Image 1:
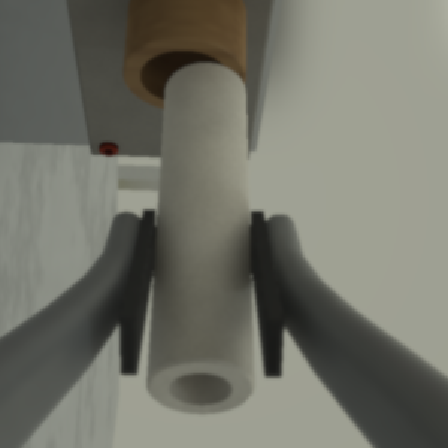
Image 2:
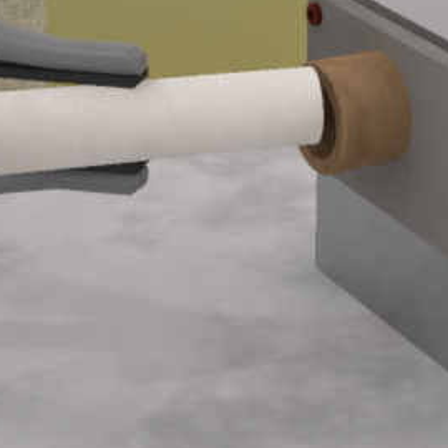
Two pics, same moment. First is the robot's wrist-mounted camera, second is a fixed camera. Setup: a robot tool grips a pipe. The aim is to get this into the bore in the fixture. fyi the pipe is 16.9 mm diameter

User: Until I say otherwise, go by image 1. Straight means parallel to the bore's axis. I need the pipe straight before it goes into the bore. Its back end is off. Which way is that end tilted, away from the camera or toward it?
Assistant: Toward the camera.

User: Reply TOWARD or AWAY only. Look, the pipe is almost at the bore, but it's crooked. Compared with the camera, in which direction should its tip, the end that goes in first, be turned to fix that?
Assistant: TOWARD

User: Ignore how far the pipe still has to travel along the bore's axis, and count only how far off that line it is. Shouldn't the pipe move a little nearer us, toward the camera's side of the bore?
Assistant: Yes

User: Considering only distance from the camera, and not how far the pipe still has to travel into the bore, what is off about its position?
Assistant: It is too far from the camera

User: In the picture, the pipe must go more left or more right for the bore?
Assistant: More left

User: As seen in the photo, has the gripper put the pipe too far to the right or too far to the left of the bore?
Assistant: It has put it too far to the right.

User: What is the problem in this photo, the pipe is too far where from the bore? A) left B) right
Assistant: B
